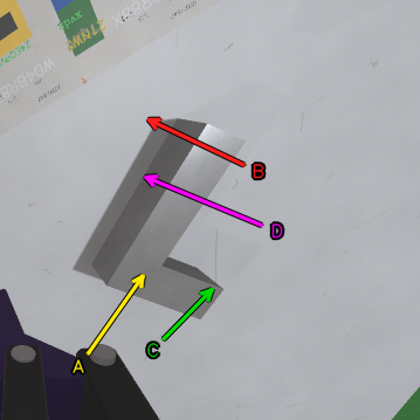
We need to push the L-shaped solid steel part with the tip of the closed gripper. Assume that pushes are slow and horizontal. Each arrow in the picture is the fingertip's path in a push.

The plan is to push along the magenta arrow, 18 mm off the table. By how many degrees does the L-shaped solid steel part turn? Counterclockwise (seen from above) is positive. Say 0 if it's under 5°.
38
